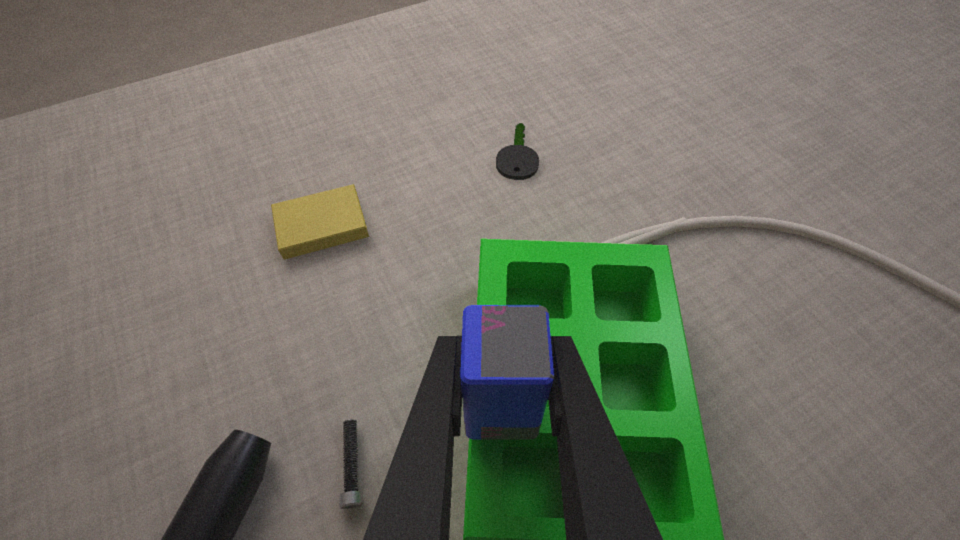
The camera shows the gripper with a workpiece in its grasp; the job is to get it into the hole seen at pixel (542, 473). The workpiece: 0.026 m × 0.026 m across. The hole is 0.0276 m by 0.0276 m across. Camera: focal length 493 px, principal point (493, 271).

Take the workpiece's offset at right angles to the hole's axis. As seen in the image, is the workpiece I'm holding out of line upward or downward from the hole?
upward
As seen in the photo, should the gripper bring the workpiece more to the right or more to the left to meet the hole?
It should bring it more to the right.
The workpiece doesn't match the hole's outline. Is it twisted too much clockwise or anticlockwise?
anticlockwise
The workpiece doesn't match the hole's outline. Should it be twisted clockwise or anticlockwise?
clockwise
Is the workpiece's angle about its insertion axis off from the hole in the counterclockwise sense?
Yes.
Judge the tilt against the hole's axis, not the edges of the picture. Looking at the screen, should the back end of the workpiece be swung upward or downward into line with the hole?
downward
